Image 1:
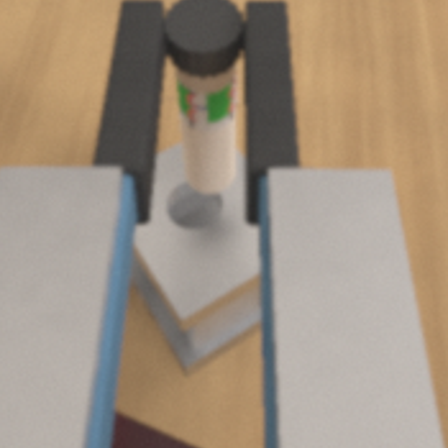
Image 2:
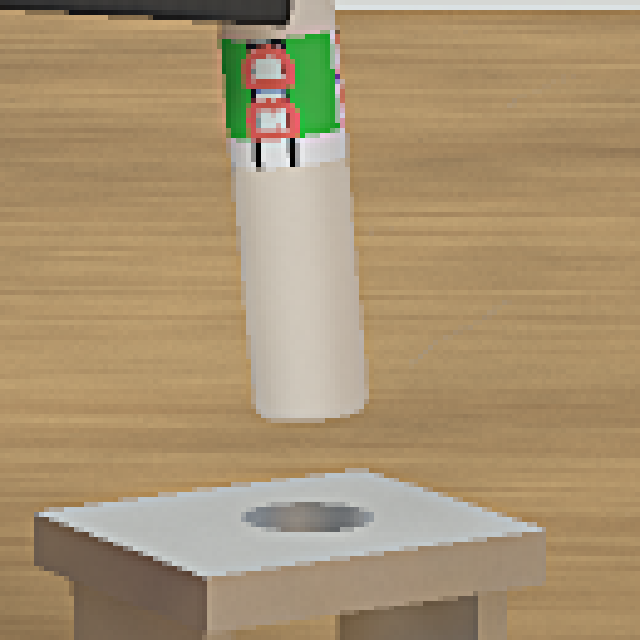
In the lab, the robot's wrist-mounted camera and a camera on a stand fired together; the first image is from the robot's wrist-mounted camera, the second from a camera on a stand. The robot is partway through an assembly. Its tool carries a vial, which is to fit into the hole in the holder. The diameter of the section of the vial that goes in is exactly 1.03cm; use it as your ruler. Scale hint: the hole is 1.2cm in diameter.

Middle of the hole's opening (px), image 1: (194, 204)
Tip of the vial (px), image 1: (210, 172)
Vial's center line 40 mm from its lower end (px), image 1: (204, 47)
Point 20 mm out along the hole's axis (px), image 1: (191, 145)
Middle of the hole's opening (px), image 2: (308, 517)
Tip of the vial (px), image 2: (312, 411)
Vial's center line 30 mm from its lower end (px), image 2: (282, 80)
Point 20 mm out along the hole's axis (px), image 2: (307, 299)
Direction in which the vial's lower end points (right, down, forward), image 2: [0.10, 0.99, 0.12]
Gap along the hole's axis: 10.5 mm
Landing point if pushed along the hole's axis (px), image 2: (312, 525)
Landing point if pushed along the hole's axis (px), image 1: (211, 202)
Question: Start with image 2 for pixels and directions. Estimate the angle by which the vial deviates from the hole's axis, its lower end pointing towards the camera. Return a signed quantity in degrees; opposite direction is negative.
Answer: 0.3
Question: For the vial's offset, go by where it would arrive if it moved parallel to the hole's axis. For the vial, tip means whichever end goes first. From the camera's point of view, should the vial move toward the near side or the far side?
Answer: Toward the far side.
